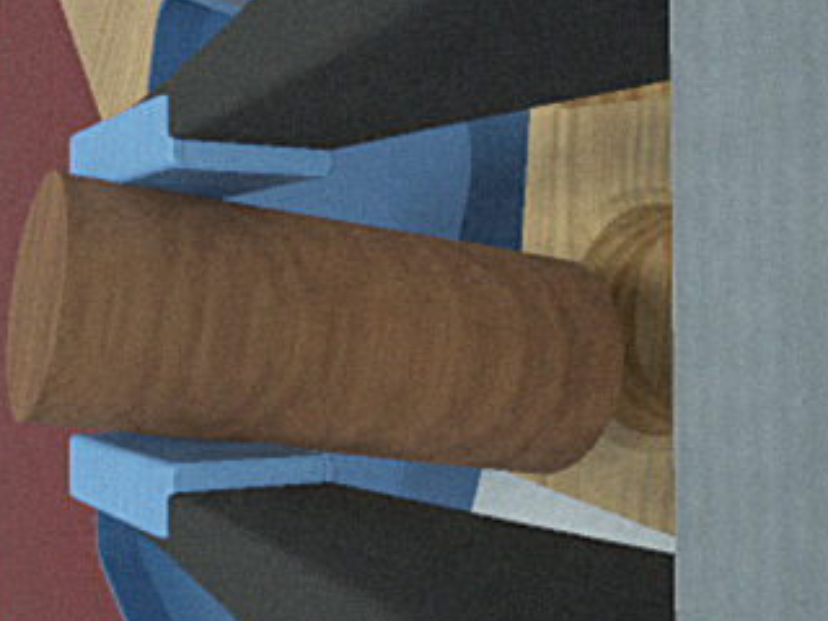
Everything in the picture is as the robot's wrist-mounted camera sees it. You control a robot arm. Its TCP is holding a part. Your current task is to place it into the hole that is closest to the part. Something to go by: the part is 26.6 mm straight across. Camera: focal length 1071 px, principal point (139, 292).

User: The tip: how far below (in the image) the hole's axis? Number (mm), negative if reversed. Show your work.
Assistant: Tip at (544, 365), hole at (637, 319)
Gap along the axis ≈ 16.4 mm
Pushed straight in, it lands at (652, 363)
Its miss has a component of 44.4 px toward the bottom of the picture
Scale that way ≈ 7.8 px/mm
Offset = 44.4 / 7.8 = 5.7 mm
So: +5.7
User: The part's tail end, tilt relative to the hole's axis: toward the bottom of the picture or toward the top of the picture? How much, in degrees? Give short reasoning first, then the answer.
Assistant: Tip at (544, 365)
50 mm back along its center line: (160, 312)
If it were straight, that would be at (157, 371)
The difference has a component of 58.8 px toward the top of the picture
At about 9.21 px/mm, that's 58.8 / 9.21 = 6.4 mm
Its tail end leans asin(6.4 / 50) = 7° that way, so its tip points toward the bottom of the picture
So: 7° up
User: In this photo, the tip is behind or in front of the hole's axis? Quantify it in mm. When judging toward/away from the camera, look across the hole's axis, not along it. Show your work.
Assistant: Tip at (544, 365), hole at (637, 319)
Gap along the axis ≈ 16.4 mm
Pushed straight in, it lands at (652, 363)
Its miss has a component of 13.2 px toward the viewer
Scale that way ≈ 5.87 px/mm
Offset = 13.2 / 5.87 = 2.2 mm
So: 2.2 mm in front
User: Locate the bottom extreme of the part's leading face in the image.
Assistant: (535, 473)
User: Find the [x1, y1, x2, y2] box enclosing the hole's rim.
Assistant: [558, 203, 734, 436]
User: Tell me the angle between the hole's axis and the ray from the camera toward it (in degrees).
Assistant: 47
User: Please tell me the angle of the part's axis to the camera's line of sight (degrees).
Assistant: 52
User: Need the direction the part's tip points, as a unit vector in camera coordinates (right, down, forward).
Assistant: [0.95, 0.13, 0.29]
